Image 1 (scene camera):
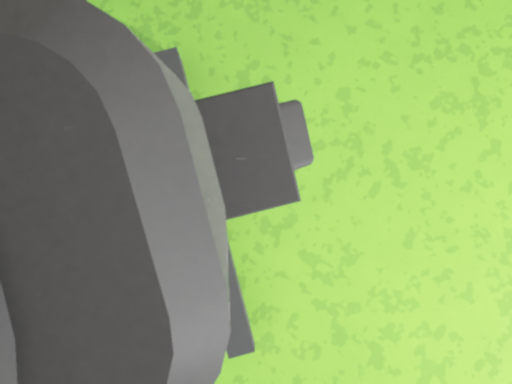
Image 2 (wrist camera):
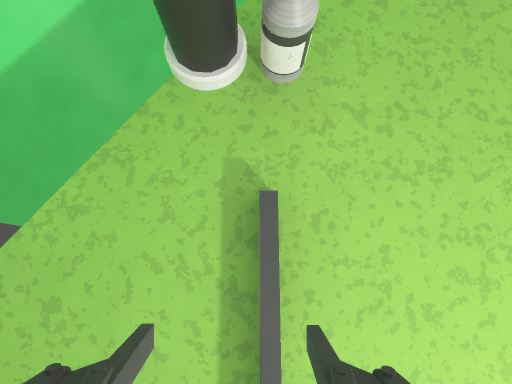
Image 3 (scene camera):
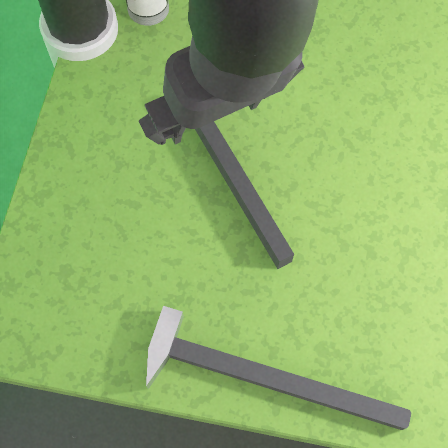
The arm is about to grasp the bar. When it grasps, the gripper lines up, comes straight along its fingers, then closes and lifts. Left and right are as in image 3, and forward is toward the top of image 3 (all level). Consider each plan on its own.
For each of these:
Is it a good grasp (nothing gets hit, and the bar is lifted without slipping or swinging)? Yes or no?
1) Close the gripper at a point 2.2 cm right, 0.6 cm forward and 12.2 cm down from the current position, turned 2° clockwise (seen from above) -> No
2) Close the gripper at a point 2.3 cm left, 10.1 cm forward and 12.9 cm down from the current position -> Yes
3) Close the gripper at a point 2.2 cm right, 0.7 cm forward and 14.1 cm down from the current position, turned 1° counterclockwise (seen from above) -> Yes
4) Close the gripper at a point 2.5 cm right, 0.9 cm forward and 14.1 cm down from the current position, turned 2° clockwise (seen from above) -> Yes
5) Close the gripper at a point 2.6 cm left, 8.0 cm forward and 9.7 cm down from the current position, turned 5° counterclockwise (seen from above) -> No
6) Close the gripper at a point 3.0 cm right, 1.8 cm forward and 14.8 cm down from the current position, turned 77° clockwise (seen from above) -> No
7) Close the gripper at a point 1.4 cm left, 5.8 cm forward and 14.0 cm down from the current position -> Yes
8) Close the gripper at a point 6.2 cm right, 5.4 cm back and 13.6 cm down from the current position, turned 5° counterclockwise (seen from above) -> Yes
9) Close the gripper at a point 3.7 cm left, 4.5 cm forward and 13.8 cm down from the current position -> No
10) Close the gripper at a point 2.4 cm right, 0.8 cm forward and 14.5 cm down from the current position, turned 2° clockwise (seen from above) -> Yes
